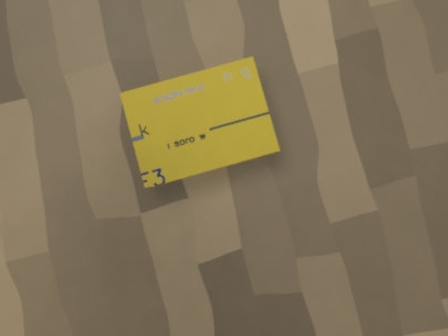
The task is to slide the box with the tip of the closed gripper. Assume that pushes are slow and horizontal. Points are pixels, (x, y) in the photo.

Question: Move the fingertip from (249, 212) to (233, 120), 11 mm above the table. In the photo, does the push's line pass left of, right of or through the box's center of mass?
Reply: Right of it

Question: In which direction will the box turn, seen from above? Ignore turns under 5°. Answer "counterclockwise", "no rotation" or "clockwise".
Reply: counterclockwise
